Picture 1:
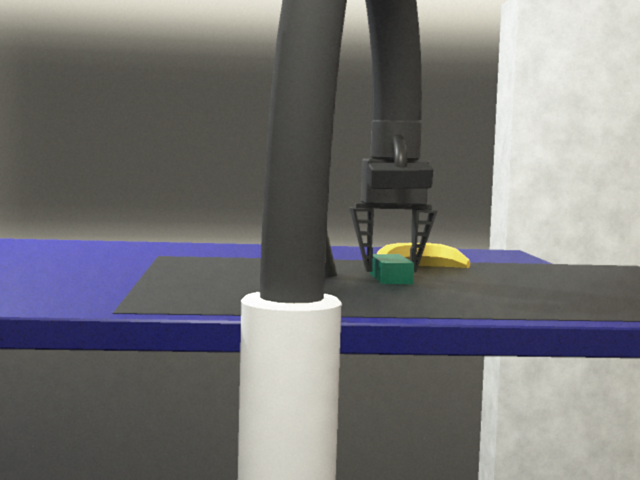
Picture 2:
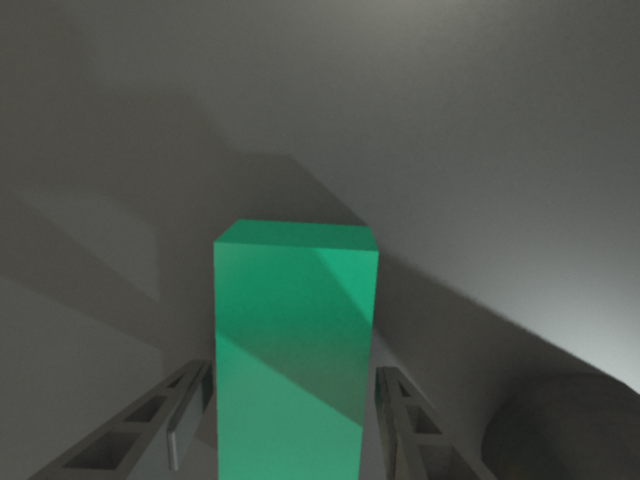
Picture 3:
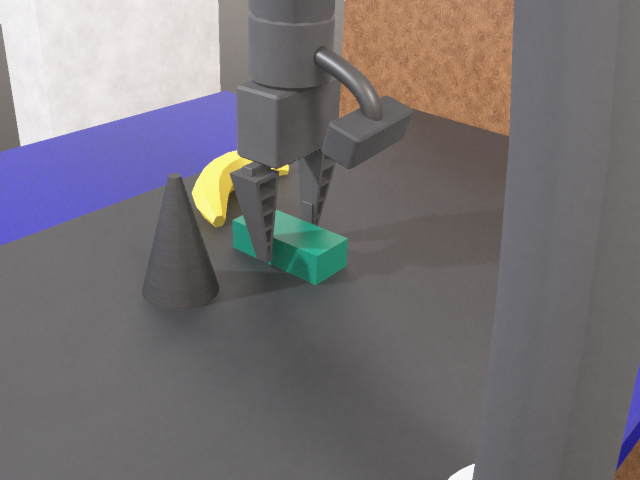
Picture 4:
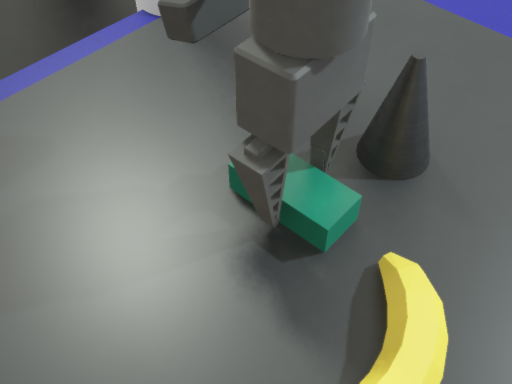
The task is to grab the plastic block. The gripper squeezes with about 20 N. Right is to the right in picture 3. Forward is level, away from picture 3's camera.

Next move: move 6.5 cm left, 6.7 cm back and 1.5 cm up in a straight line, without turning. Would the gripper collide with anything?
Yes.
